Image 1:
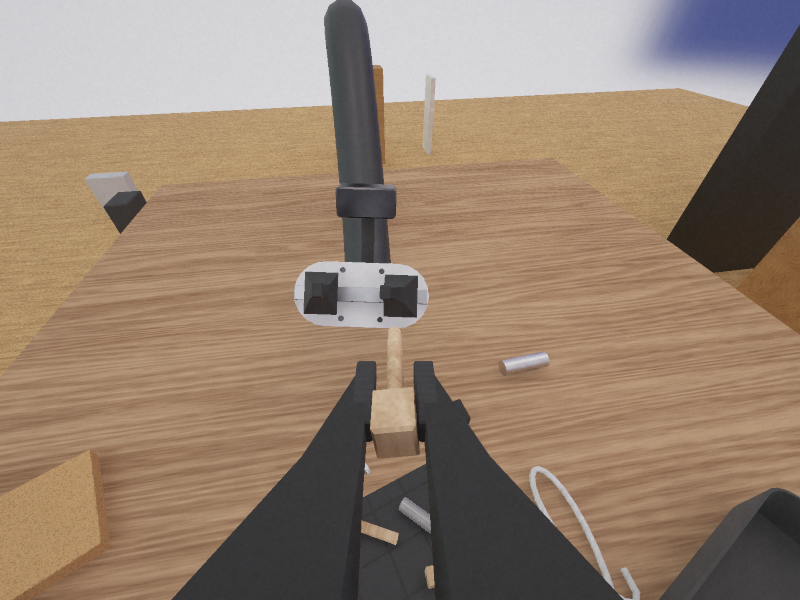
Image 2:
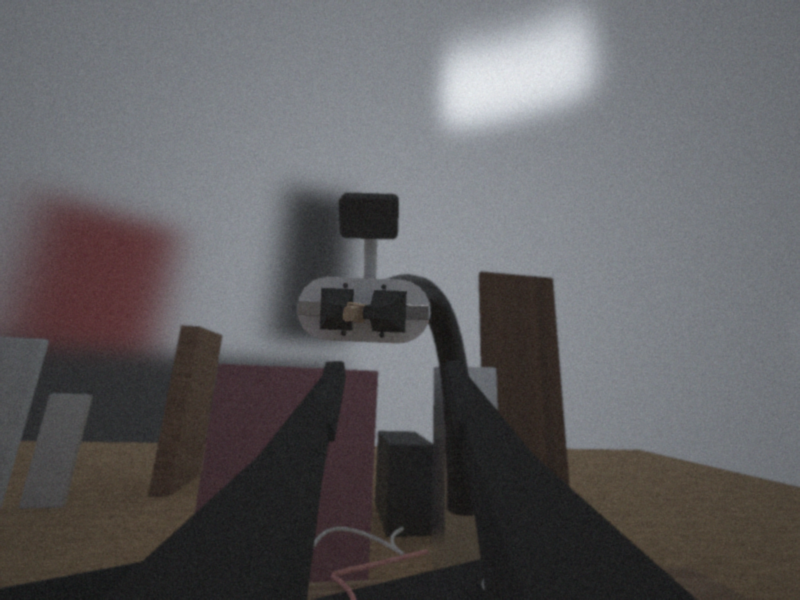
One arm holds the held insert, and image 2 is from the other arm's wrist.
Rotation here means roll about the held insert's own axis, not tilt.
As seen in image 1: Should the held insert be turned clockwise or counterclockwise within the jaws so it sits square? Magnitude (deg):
Clockwise, 7°
